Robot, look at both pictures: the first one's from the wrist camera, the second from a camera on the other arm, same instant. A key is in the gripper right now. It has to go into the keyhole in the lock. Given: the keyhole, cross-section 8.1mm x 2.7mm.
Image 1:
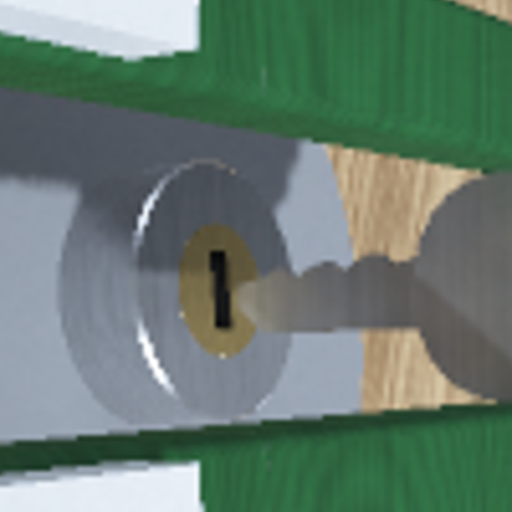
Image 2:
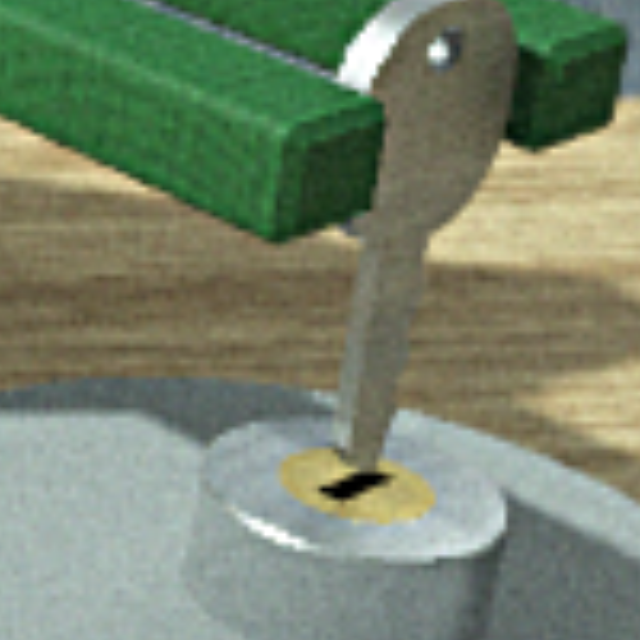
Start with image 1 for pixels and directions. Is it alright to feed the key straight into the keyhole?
Not yet. Tilt the key's tail end 4° up in the image, pivoting on its tip. Twist it 3° counterclockwise, as seen from its tail end. Shift the key 1 mm up in the image and 1 mm closer to the camera. Then guide it straight in.
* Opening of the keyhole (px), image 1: (220, 290)
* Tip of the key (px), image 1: (243, 296)
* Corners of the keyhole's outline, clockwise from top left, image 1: (209, 249), (225, 249), (232, 330), (216, 331)
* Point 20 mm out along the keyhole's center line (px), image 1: (387, 269)
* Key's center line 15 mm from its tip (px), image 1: (369, 291)
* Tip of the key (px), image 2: (361, 465)
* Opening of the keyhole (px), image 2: (355, 485)
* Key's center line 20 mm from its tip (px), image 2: (398, 247)
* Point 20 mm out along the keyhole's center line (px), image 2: (399, 265)
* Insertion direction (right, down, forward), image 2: [-0.13, 0.92, 0.37]
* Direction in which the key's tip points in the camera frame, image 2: [-0.09, 0.90, 0.41]
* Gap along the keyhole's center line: 2 mm
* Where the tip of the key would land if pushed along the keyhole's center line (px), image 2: (356, 490)
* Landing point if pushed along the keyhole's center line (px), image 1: (225, 298)
